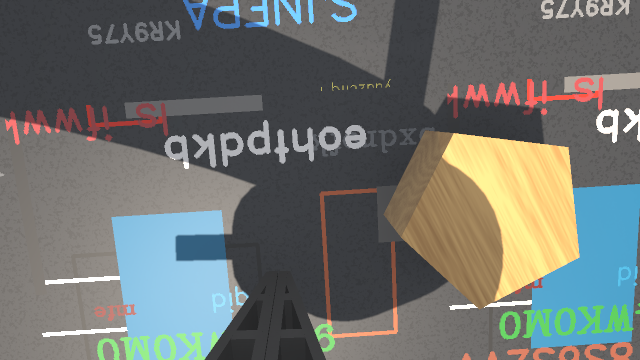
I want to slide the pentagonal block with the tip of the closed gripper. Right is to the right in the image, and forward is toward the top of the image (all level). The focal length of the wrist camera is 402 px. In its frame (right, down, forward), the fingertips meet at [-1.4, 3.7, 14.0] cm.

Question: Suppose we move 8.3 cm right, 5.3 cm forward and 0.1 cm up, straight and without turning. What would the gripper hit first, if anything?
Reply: The pentagonal block
